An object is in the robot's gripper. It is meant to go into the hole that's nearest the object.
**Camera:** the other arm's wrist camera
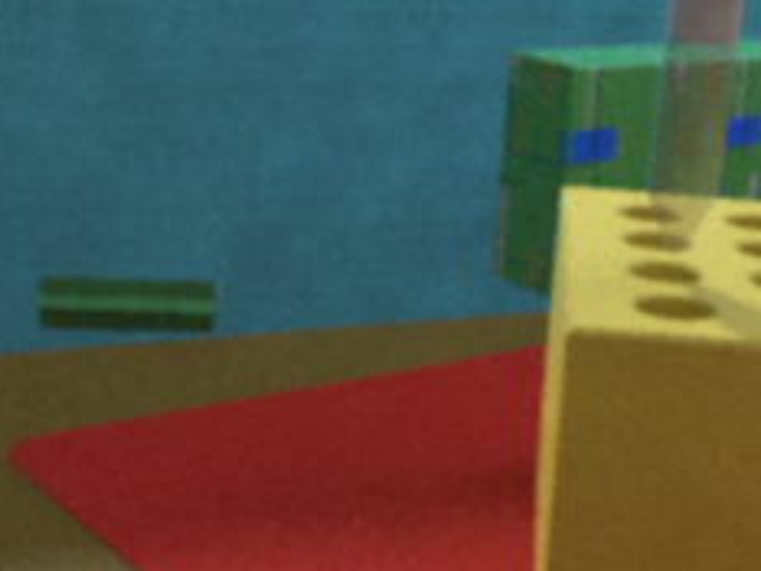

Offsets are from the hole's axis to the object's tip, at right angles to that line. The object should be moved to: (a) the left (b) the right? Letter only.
a

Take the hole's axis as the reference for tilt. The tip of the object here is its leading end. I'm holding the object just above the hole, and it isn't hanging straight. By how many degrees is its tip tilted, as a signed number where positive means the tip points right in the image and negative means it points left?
-2°

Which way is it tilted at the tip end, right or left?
left

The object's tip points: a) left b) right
a
